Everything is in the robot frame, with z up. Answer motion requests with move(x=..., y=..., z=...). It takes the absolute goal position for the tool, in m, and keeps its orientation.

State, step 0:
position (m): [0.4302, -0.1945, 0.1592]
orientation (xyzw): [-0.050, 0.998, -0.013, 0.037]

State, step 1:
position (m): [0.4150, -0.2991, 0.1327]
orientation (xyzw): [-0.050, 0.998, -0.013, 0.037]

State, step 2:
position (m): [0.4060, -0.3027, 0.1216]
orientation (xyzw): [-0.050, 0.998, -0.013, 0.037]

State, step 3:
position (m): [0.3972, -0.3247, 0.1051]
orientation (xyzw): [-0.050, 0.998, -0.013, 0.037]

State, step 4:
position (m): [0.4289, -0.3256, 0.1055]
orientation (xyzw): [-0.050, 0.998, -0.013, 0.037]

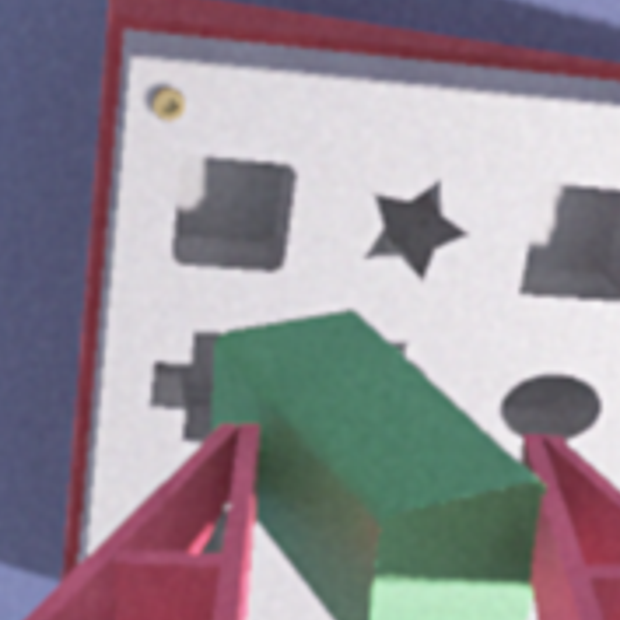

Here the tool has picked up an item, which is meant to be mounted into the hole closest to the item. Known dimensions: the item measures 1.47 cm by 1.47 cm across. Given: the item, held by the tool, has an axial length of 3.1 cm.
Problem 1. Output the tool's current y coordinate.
-0.3256
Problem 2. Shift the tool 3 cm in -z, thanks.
move(x=0.4289, y=-0.3256, z=0.0755)
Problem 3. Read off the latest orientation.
[-0.050, 0.998, -0.013, 0.037]
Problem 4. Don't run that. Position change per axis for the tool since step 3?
[0.0317, -0.0009, 0.0004]
